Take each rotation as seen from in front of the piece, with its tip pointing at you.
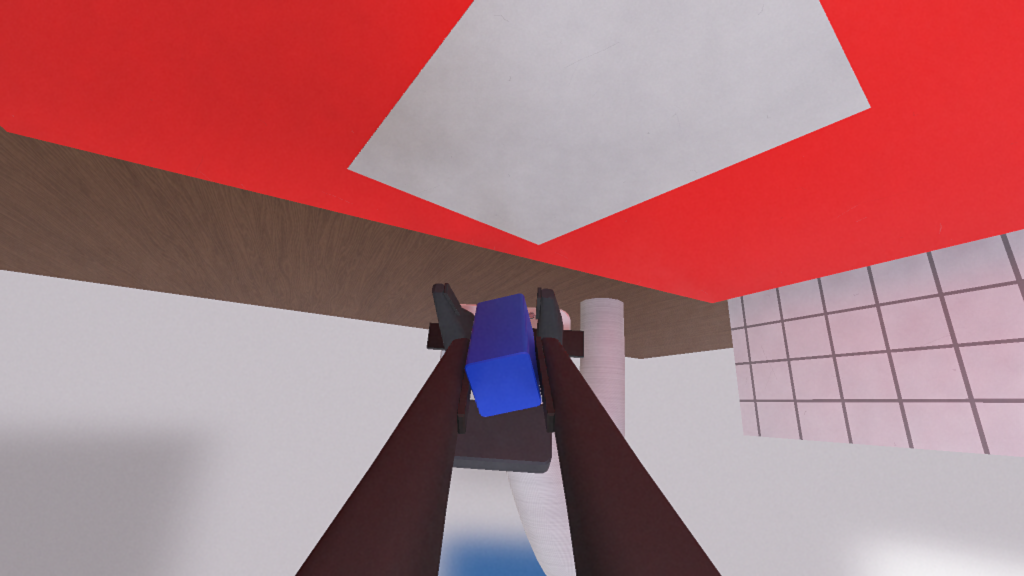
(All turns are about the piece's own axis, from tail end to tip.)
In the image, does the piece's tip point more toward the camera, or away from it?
Away

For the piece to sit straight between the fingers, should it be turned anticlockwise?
Yes
